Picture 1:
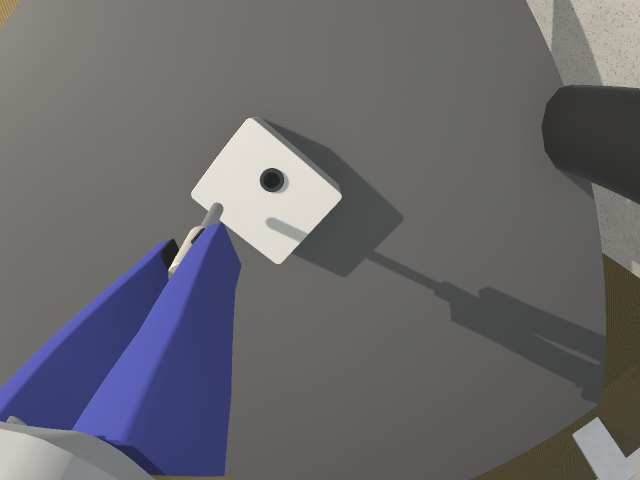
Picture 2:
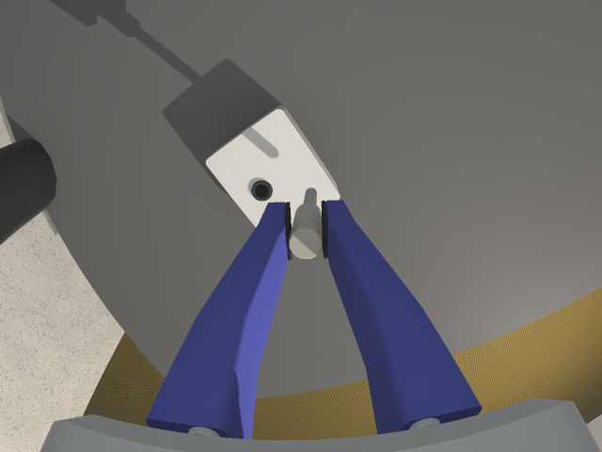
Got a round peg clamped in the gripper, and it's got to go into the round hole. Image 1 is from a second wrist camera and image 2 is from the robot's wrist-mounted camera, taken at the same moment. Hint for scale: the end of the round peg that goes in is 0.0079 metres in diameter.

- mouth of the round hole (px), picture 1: (271, 180)
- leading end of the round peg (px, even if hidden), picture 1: (217, 208)
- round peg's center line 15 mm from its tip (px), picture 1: (212, 217)
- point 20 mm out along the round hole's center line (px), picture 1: (267, 188)
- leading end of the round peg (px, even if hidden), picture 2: (311, 192)
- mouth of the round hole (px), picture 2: (261, 191)
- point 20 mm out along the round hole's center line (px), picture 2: (258, 202)
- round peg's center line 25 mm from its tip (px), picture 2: (309, 204)
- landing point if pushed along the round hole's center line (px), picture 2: (310, 185)
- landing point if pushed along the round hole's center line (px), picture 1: (223, 201)

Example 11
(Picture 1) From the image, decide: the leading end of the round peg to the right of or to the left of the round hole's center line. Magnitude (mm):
32.4 mm left

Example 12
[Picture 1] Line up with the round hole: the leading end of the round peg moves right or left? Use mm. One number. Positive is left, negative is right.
-32.4

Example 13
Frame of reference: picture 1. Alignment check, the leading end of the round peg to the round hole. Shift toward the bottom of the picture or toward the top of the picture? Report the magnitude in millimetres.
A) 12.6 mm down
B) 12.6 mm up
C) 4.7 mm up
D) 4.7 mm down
B

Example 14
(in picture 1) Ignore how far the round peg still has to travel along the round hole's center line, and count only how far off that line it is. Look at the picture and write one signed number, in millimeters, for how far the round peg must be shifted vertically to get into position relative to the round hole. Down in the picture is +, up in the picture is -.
-12.6 mm

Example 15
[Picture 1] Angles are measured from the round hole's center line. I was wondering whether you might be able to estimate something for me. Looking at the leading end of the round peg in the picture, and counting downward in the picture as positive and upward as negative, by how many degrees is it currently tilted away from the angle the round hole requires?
-4°

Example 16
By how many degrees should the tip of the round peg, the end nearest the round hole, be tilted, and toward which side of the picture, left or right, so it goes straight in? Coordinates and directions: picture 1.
5° to the right

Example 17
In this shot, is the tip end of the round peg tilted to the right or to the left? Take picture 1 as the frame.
It's tilted to the left.
